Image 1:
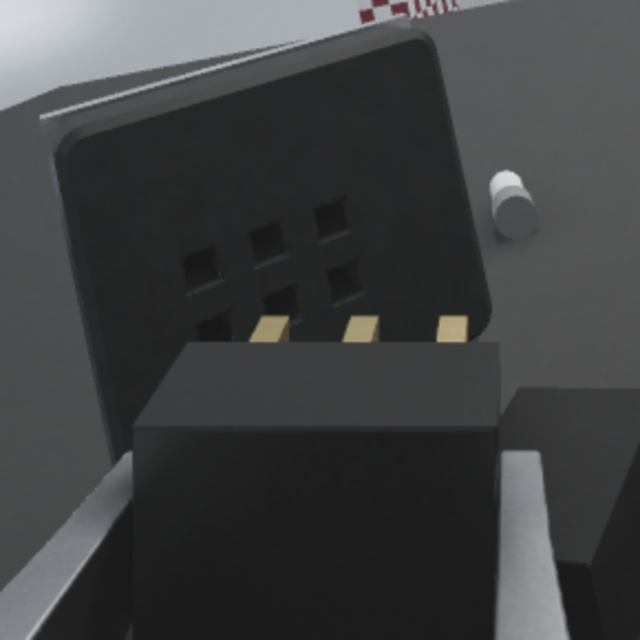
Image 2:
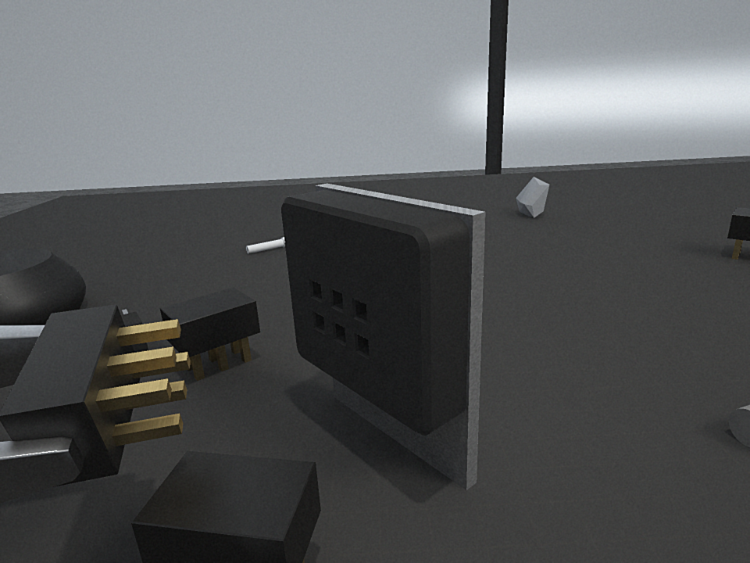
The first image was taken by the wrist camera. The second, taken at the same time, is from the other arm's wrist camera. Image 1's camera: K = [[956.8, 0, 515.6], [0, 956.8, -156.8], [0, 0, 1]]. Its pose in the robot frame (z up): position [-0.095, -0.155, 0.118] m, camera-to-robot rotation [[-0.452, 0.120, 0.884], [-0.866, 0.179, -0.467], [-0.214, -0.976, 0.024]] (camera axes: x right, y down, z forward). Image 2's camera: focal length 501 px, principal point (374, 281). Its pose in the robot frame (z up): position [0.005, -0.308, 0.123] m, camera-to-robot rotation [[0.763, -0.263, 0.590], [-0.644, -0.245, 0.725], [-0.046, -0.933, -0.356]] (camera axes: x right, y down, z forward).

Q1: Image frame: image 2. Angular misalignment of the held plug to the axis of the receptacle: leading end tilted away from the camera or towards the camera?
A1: towards

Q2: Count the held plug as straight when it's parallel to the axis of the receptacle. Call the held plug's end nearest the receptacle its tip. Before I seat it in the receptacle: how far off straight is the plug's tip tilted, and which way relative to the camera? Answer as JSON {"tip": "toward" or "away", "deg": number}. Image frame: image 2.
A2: {"tip": "toward", "deg": 25}

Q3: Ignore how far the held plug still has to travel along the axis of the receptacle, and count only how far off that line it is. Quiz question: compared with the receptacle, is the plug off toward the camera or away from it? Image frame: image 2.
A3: Toward it

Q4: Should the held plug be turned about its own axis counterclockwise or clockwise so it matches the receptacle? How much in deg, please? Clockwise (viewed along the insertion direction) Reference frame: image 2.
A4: counterclockwise, 12°

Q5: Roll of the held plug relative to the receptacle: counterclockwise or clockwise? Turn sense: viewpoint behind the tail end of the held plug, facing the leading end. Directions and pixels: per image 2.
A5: clockwise

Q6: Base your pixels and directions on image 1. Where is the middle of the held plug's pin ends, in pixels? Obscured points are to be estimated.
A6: (364, 374)

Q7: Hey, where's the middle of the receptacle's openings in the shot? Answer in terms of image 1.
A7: (276, 276)

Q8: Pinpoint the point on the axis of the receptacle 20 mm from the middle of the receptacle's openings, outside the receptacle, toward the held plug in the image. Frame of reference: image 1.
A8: (304, 309)

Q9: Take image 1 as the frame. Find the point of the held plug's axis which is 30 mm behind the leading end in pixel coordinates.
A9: (319, 534)

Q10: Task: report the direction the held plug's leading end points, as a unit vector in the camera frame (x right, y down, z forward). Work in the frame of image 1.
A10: [0.00, 0.00, 1.00]

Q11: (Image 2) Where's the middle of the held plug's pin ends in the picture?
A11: (179, 373)

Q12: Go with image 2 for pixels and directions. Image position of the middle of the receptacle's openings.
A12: (337, 317)

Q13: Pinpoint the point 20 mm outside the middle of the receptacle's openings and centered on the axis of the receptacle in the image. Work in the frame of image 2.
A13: (284, 337)

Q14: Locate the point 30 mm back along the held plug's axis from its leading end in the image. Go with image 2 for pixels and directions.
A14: (56, 393)

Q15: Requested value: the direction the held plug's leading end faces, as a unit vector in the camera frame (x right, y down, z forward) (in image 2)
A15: [0.97, -0.14, 0.18]

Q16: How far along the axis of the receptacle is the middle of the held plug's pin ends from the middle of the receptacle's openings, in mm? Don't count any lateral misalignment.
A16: 51.9 mm

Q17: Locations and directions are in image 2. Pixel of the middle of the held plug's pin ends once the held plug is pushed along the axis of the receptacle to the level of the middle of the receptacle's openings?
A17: (337, 314)

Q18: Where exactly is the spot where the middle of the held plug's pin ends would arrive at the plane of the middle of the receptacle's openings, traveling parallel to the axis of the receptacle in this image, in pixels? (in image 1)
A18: (276, 269)

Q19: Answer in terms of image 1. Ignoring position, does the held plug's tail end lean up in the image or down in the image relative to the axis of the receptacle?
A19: down

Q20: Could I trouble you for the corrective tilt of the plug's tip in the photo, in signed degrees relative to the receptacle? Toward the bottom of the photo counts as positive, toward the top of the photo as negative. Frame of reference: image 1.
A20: +8°
